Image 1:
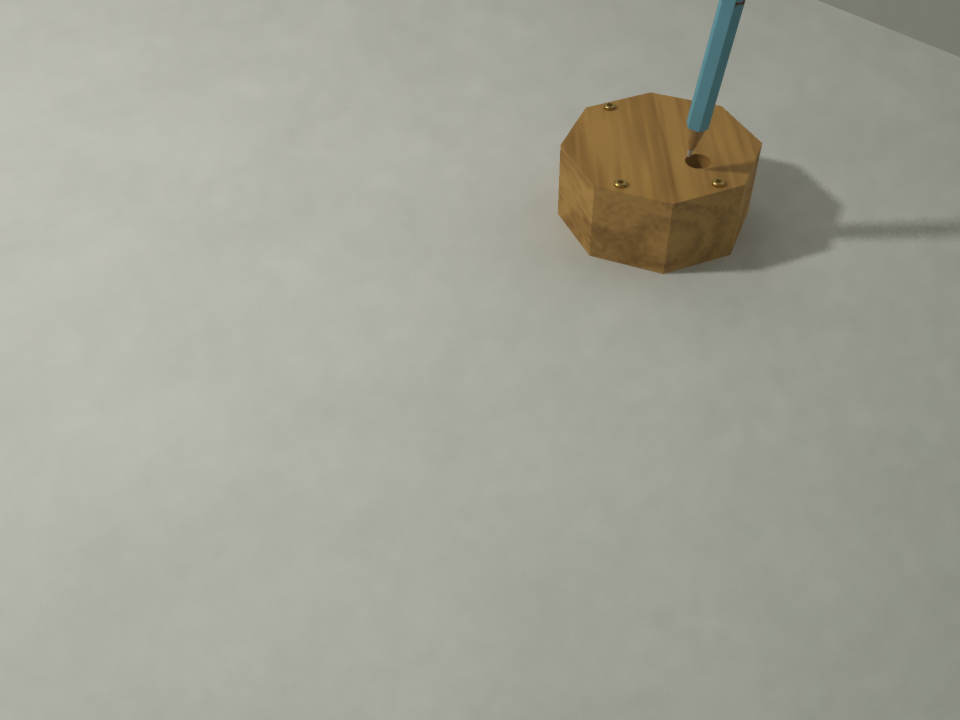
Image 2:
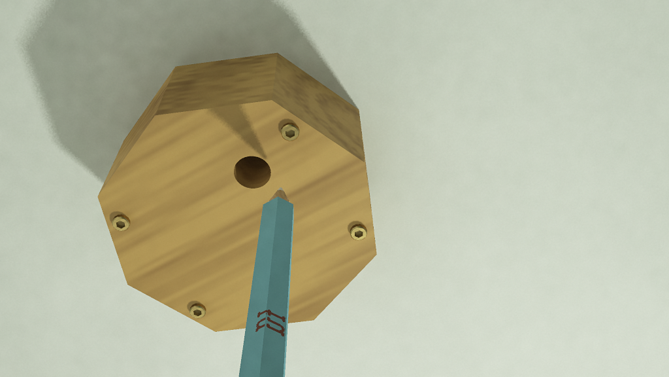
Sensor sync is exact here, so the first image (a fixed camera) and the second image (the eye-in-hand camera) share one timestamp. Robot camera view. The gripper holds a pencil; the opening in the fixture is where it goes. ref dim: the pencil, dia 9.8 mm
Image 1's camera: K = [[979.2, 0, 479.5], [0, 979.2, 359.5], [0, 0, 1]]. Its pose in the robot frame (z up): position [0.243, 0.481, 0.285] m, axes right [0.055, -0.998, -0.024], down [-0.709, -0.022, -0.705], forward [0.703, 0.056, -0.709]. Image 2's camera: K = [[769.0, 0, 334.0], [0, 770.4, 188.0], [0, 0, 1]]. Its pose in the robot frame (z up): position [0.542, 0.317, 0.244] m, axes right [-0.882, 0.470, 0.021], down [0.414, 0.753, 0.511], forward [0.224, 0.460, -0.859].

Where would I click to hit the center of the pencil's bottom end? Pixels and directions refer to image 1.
(688, 156)

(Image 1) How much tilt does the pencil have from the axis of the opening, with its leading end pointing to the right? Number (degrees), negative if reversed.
-6

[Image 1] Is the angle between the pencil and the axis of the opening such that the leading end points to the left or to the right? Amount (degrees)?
6° left

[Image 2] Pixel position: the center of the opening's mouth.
(252, 172)

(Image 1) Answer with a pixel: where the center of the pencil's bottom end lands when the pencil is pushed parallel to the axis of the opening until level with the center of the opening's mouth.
(686, 170)

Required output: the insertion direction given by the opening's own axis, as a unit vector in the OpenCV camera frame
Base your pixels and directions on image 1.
[0.02, 0.71, 0.71]

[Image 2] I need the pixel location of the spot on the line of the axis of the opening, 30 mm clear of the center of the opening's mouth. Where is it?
(244, 226)

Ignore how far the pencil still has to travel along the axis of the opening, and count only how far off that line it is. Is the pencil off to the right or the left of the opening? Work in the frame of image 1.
It's off to the left.

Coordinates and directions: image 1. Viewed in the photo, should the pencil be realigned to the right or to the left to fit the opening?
Right

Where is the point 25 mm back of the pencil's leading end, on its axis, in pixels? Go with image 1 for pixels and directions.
(702, 106)

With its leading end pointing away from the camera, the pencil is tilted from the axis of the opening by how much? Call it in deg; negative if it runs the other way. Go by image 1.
2

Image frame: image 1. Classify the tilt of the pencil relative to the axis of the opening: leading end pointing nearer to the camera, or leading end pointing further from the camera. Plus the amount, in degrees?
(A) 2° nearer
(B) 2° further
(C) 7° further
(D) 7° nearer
B

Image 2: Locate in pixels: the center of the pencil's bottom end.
(280, 188)

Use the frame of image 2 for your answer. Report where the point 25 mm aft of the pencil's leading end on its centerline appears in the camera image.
(277, 227)

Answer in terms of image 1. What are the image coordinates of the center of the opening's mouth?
(698, 161)

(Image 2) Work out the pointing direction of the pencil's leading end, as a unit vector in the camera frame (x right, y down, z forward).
[-0.02, -0.41, 0.91]

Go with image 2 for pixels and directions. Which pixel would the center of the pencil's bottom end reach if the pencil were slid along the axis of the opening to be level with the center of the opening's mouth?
(281, 176)

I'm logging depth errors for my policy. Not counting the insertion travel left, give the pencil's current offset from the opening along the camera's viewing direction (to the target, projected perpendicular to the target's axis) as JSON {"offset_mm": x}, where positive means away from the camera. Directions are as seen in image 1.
{"offset_mm": -8.0}

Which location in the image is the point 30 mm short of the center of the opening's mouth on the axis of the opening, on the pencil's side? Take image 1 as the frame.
(707, 100)

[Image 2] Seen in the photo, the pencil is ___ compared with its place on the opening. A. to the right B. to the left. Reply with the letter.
A

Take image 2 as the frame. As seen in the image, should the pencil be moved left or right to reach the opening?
Left
